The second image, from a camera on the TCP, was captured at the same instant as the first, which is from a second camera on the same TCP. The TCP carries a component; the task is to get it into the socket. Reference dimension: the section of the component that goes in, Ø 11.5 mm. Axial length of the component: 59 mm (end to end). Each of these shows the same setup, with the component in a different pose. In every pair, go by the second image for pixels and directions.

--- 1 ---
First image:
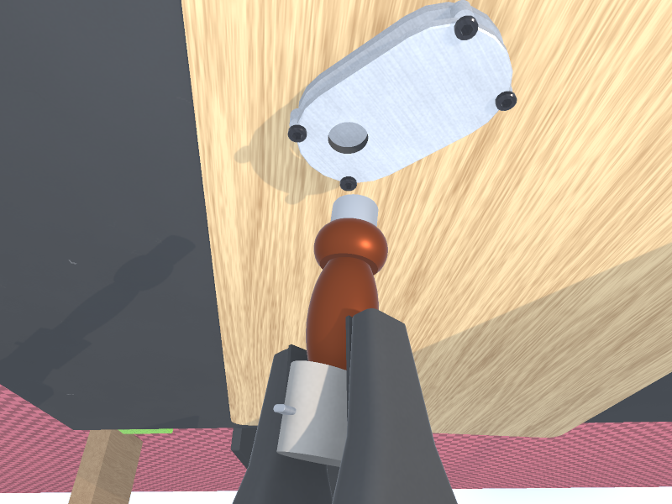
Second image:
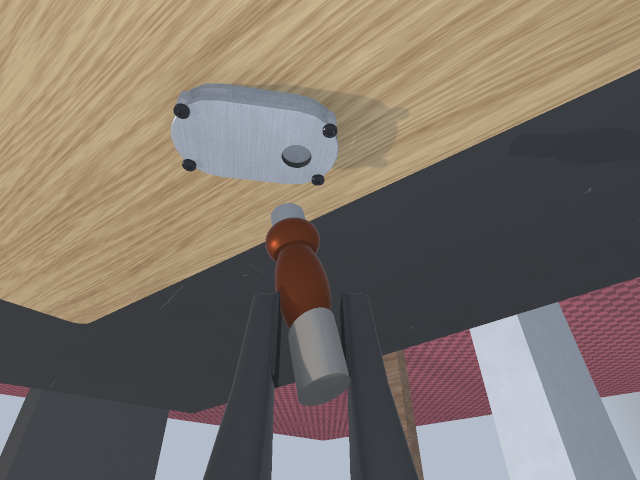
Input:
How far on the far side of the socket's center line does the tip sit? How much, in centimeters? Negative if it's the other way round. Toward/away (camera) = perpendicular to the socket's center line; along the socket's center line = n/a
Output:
+0.1

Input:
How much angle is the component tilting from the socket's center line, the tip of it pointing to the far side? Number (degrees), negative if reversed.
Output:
+2.3

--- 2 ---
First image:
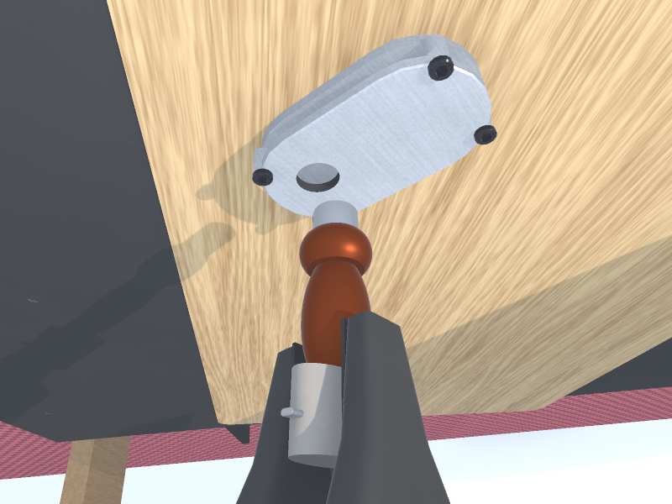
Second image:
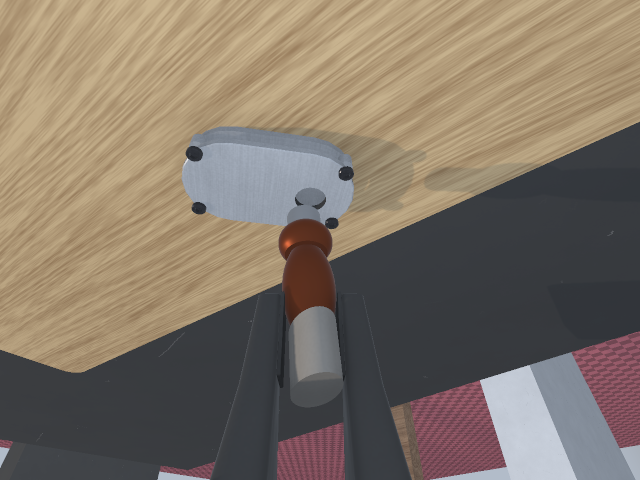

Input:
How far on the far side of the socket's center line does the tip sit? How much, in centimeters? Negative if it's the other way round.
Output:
-0.3

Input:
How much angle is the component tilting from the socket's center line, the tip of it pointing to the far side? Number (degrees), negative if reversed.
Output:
-1.9

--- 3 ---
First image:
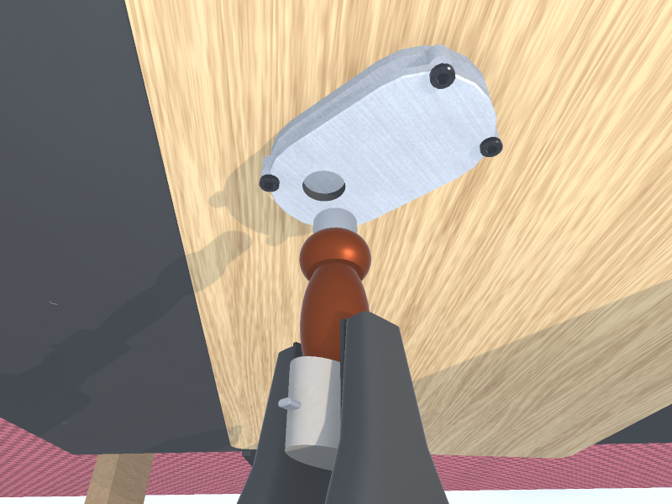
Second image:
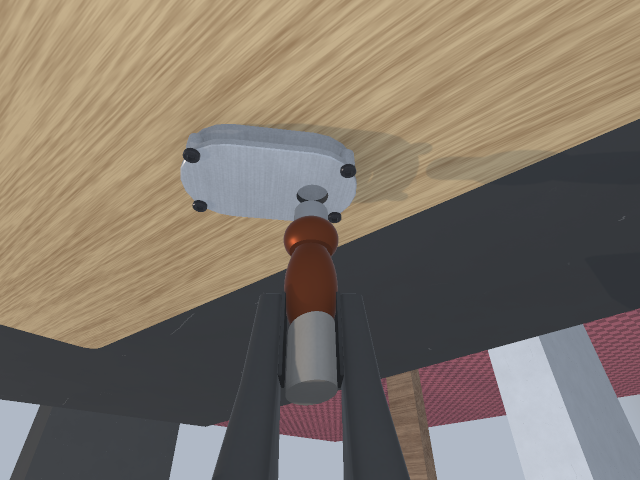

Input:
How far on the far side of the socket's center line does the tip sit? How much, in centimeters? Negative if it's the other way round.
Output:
-0.4

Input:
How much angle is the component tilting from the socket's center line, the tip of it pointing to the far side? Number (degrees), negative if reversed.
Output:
+0.1

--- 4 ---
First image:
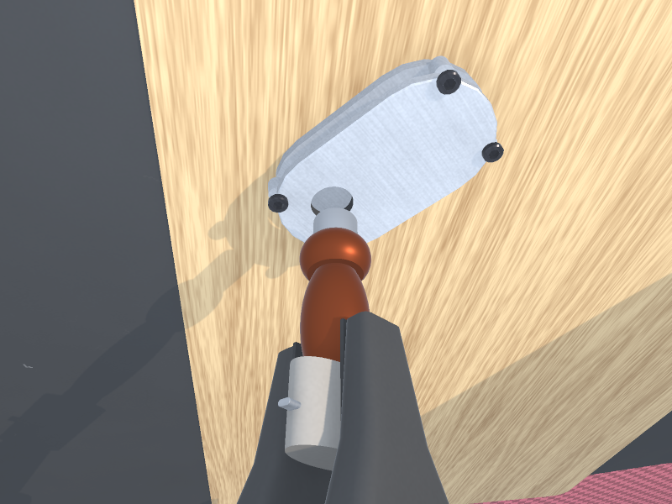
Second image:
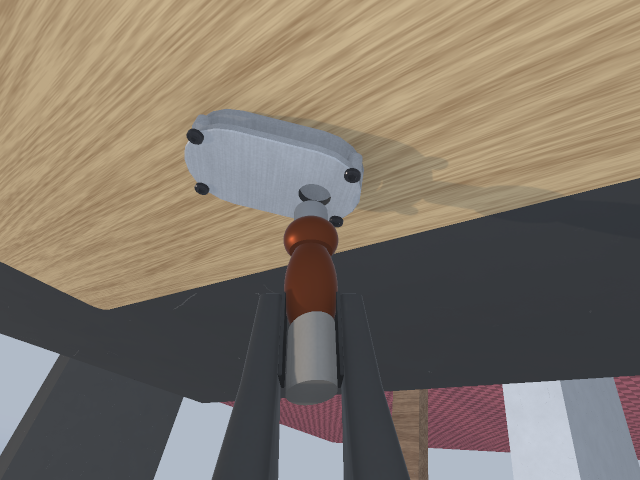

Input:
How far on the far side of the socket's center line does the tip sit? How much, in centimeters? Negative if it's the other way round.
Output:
0.0

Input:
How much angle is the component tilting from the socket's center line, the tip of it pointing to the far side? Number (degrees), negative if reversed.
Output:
+2.0

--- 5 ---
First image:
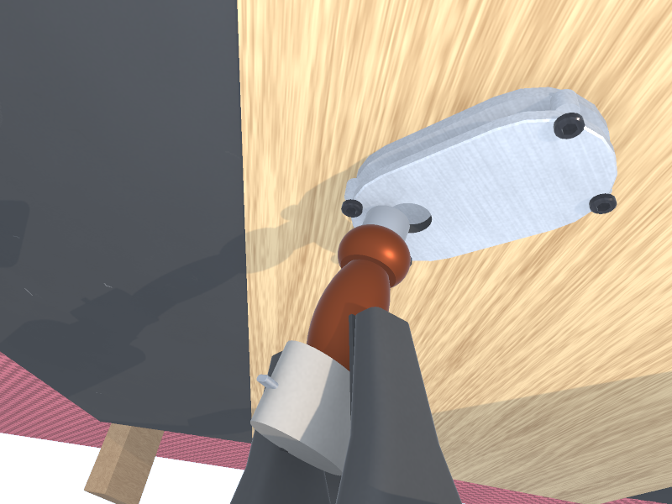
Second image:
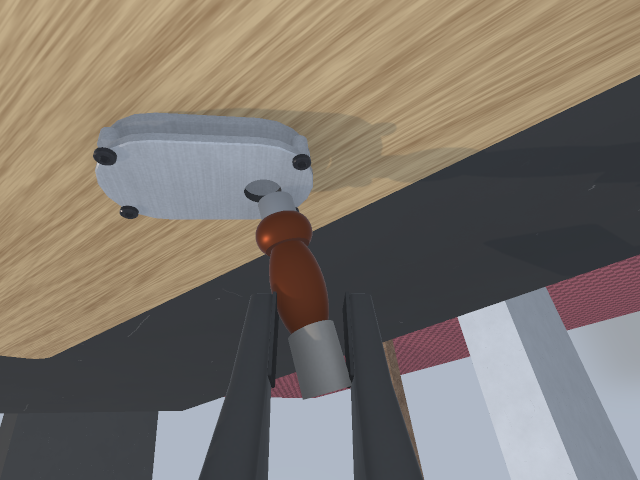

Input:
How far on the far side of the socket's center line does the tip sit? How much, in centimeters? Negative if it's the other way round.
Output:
+0.3

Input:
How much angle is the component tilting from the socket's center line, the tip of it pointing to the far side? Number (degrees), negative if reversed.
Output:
-7.3
